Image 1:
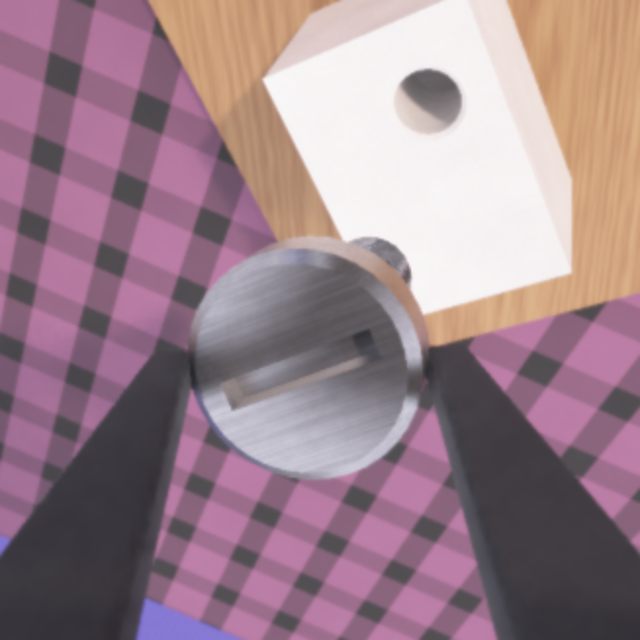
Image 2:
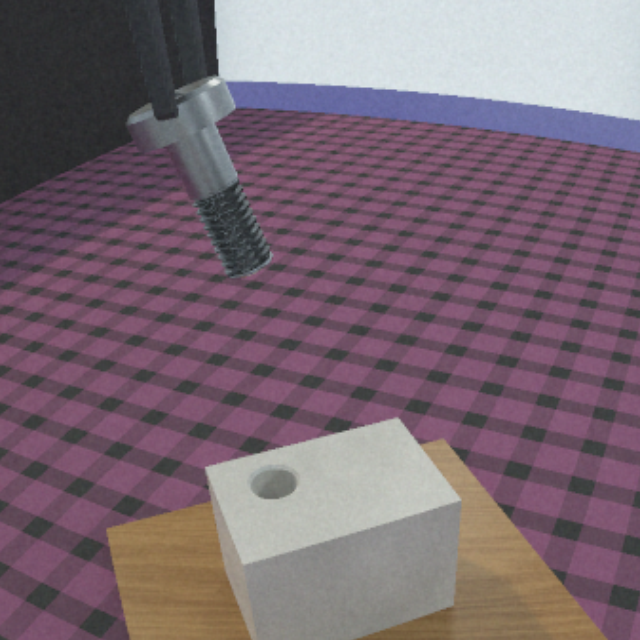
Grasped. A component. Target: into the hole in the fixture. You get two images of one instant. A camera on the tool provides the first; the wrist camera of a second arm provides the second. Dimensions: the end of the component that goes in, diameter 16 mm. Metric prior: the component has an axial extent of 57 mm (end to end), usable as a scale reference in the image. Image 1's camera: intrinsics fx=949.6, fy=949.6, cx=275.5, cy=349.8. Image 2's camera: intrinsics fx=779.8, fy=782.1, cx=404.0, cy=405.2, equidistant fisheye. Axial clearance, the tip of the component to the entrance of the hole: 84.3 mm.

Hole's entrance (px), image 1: (426, 104)
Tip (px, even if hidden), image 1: (369, 277)
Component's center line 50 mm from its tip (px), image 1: (310, 355)
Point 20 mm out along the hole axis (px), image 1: (416, 136)
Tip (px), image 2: (250, 266)
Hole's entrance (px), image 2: (273, 481)
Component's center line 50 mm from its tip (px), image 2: (182, 117)
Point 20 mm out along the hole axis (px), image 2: (268, 437)
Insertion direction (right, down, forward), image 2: [-0.01, 0.82, 0.57]
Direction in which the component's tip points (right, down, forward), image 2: [0.32, 0.78, 0.54]
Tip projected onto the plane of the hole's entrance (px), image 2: (273, 481)
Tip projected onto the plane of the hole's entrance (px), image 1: (426, 104)
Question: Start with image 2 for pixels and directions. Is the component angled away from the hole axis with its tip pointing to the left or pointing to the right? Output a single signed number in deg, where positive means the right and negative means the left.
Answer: 18.8
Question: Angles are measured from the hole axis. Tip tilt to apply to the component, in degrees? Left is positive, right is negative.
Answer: +18.8°
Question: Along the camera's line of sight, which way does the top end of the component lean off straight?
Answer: Away from the camera
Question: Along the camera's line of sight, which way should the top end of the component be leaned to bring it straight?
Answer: Toward the camera
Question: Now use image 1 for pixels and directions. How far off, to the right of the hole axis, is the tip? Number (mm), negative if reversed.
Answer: -0.1
